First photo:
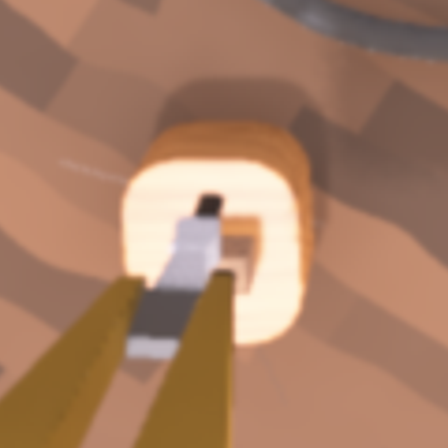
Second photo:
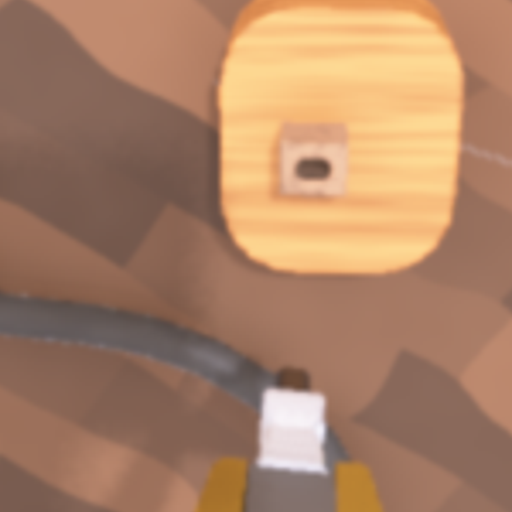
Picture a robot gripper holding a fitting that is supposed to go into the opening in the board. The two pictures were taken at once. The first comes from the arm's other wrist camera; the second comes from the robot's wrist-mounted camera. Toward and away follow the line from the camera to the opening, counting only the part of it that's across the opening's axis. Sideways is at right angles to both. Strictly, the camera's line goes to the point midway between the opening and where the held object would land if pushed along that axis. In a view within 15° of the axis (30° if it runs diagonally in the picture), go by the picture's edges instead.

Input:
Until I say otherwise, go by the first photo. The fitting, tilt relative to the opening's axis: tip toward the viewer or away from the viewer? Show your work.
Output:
If it were straight, the fitting would be seen about 25° from end-on
It's seen about 30° from end-on
Its tail end leans 30 - 25 = 5° away from the viewer, so its tip points toward the viewer
So: Toward

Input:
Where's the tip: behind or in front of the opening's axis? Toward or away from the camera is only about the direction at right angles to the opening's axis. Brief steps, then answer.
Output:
The first photo: tip at (212, 199), opening at (223, 277)
The second photo: tip at (292, 377), opening at (313, 170)
Let g be the gap along the axis, d the offset away from the first photo's camera, and s the offset to the right in the first photo
s ≈ -5.9 mm
In the first photo it looks -10.2 mm out along the axis: 0.47 g + 0.88 d + 0.02 s = -10.2
In the second photo it looks 23.6 mm out along the axis: 0.31 g - 0.87 d - 0.38 s = 23.6
Solving: g = 14.7 mm, d = -19.3 mm
So: In front

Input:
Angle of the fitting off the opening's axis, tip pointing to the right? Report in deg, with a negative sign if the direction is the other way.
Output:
-2

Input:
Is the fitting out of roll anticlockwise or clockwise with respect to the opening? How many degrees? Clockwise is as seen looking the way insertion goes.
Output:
5 degrees clockwise
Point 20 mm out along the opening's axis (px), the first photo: (201, 338)
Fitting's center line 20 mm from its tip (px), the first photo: (187, 270)
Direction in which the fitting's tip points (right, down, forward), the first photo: [0.00, -0.35, 0.94]
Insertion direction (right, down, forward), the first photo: [0.00, -0.27, 0.96]
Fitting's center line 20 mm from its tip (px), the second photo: (291, 450)
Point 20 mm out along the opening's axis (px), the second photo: (313, 230)
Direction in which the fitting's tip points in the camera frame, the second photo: [0.04, -0.40, 0.92]
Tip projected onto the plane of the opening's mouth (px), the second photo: (294, 323)
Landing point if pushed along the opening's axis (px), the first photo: (227, 162)
